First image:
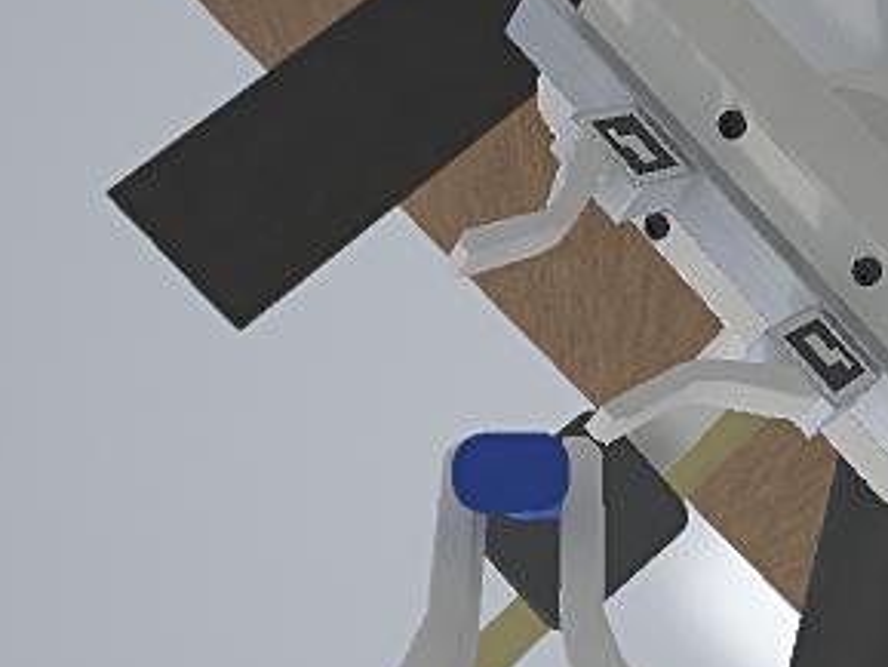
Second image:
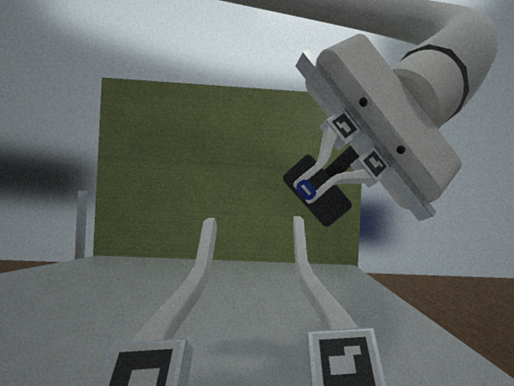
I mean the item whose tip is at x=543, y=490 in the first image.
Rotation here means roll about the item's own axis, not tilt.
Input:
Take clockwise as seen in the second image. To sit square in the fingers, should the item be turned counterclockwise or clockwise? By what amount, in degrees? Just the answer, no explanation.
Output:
0 degrees
